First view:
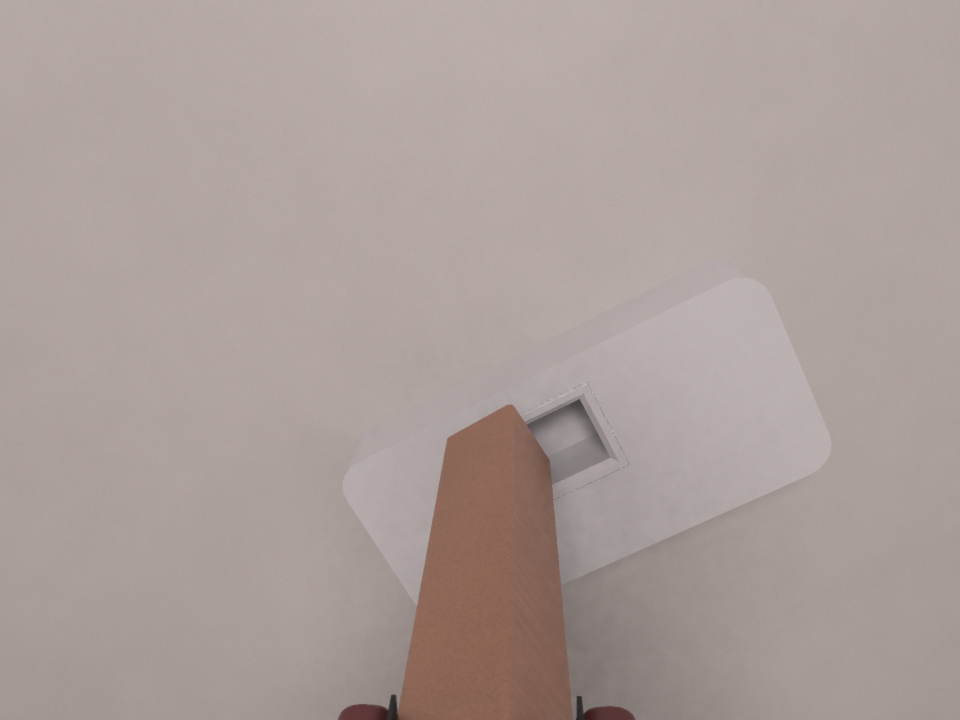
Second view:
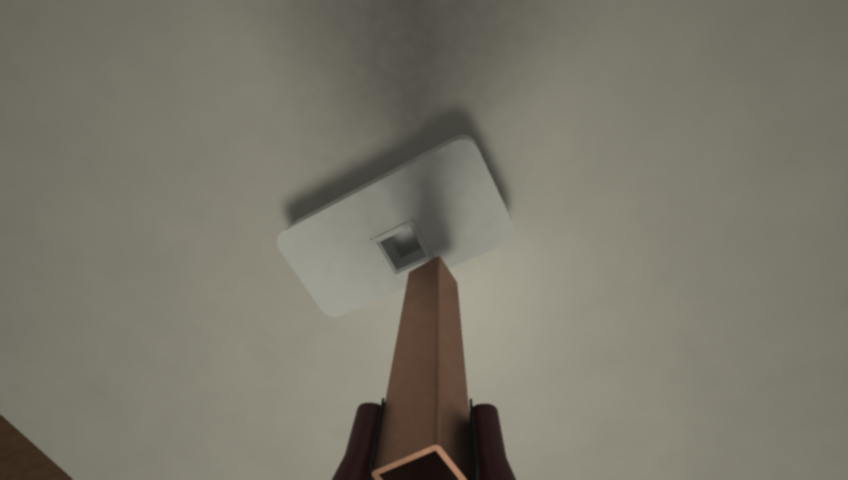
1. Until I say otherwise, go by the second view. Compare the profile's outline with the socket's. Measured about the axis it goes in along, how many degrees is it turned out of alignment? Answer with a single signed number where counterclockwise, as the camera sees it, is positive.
+4 degrees

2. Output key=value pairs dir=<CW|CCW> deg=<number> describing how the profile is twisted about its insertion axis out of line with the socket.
dir=CCW deg=4

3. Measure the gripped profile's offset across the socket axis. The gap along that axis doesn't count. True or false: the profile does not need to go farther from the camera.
True

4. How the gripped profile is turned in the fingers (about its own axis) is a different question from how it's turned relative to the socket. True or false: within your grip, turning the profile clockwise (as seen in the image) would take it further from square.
False

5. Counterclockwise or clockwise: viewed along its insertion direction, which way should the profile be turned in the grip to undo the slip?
It should be turned clockwise in the grip.

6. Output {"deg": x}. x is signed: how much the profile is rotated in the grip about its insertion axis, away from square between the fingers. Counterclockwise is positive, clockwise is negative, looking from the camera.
{"deg": 30}

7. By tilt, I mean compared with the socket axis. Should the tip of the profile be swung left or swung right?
It should be swung right.

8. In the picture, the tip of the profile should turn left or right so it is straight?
right

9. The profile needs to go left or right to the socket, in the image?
Left

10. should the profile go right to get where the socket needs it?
no
